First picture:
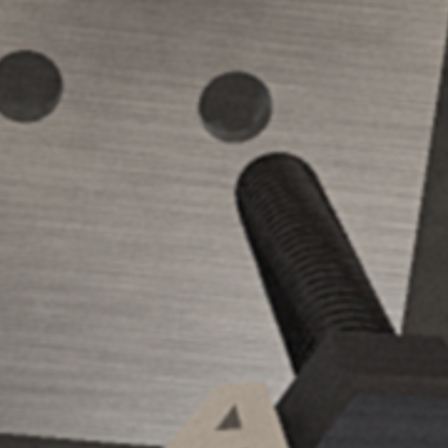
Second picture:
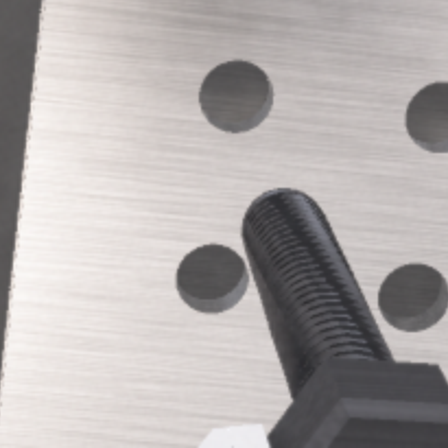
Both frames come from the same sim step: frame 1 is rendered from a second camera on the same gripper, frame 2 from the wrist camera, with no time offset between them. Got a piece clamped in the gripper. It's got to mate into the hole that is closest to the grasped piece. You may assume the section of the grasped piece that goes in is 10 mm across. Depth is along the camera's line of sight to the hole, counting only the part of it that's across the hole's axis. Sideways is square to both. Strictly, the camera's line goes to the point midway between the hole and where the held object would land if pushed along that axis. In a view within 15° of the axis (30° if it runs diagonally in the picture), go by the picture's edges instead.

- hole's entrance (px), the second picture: (236, 96)
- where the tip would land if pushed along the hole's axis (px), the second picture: (238, 121)
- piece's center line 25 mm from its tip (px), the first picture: (317, 289)
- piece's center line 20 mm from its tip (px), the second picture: (311, 300)
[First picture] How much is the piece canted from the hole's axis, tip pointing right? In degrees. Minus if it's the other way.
-1
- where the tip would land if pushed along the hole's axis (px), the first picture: (233, 82)
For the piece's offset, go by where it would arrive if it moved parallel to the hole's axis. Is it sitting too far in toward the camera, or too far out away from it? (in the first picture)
Too far in toward the camera
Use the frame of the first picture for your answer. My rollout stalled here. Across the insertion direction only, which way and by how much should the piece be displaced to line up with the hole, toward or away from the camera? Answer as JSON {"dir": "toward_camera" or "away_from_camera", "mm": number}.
{"dir": "away_from_camera", "mm": 3.5}
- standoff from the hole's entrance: 41.0 mm
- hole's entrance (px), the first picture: (235, 107)
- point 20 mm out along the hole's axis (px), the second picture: (255, 140)
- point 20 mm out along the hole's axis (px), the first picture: (254, 157)
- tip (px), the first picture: (276, 191)
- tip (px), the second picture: (283, 227)
